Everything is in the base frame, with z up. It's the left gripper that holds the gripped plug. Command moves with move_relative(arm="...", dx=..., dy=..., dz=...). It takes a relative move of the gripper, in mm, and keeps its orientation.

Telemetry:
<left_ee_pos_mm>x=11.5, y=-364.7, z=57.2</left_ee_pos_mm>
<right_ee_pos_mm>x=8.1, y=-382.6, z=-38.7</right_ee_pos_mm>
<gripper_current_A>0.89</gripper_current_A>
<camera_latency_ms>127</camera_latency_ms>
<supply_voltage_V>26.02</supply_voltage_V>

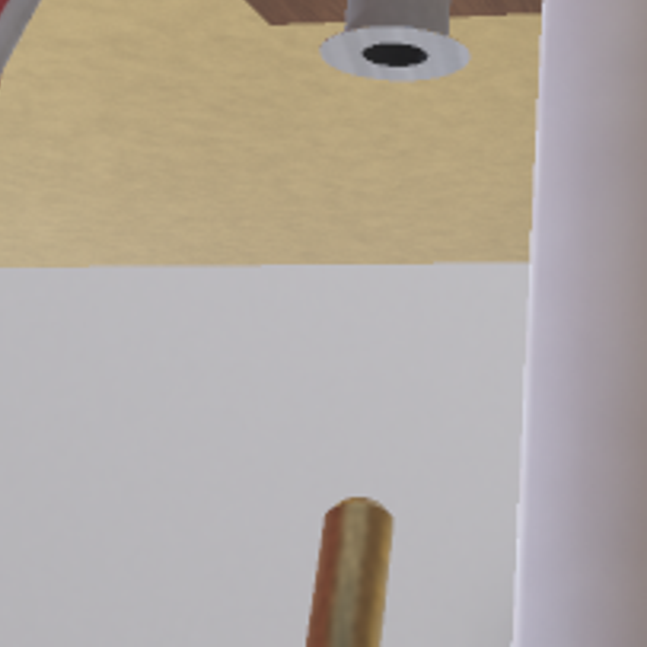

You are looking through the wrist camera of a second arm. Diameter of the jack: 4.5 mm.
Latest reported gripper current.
0.89 A

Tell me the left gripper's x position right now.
11.5

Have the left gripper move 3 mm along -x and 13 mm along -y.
move_relative(arm="left", dx=-3.0, dy=-13.0, dz=0.0)
